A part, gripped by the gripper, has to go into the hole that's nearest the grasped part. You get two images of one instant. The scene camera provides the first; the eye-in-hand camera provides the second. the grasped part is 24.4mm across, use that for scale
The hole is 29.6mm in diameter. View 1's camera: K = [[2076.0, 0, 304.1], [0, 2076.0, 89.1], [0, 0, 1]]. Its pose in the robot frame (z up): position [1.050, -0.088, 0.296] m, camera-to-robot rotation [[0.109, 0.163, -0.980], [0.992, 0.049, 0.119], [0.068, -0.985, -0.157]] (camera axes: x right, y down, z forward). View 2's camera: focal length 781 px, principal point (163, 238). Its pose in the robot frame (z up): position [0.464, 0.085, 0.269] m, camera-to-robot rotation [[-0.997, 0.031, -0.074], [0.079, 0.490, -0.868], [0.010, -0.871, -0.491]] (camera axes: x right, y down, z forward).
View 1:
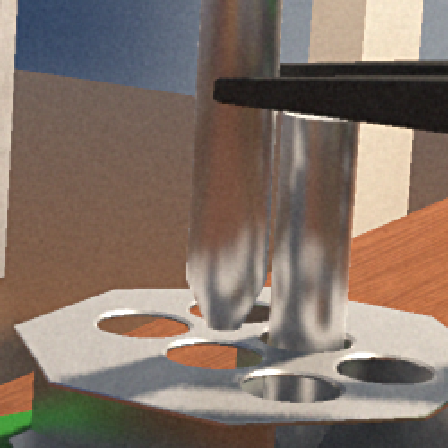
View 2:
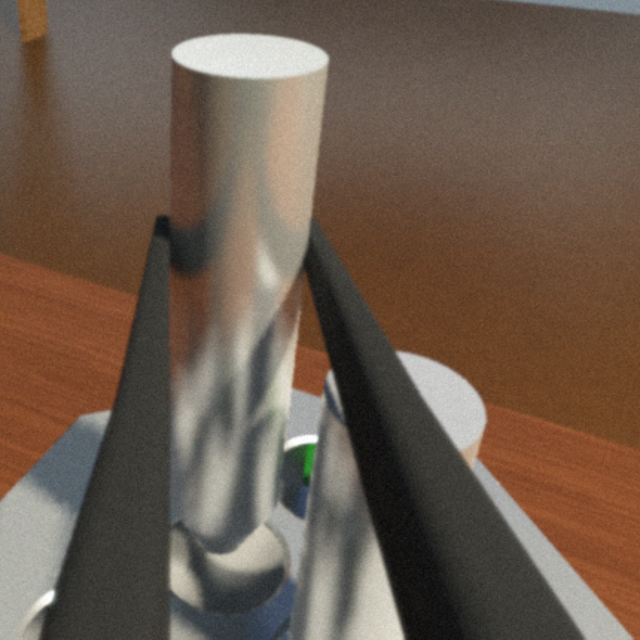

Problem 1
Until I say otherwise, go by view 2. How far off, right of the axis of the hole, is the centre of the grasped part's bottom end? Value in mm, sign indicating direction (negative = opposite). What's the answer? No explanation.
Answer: -1.0

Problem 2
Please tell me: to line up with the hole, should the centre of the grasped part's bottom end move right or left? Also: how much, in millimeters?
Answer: Right, 1.0 mm

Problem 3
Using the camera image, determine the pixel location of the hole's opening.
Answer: (221, 553)

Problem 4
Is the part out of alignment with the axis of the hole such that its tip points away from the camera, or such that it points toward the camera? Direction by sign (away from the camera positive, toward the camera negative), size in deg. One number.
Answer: 0

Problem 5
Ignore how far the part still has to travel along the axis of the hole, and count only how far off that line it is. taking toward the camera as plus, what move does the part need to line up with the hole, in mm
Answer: -2.4 mm

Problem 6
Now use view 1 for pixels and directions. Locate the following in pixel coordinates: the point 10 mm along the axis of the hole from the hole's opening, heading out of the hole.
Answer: (216, 321)

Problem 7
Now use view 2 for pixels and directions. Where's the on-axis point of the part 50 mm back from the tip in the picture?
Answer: (230, 356)

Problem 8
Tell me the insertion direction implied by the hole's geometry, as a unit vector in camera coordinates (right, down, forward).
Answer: [-0.01, 0.87, 0.49]

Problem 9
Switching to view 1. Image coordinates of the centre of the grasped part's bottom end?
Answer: (223, 325)

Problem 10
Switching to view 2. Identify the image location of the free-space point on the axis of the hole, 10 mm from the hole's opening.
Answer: (224, 524)

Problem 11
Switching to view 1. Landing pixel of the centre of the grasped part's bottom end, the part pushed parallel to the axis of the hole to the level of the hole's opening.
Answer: (221, 355)

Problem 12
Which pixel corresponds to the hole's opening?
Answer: (214, 353)

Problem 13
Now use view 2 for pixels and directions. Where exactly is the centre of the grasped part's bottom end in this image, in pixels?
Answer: (218, 534)

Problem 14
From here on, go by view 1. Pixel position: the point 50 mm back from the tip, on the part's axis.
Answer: (232, 164)

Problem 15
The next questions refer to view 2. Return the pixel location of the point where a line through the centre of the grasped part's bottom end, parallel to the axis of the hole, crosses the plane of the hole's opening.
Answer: (217, 562)
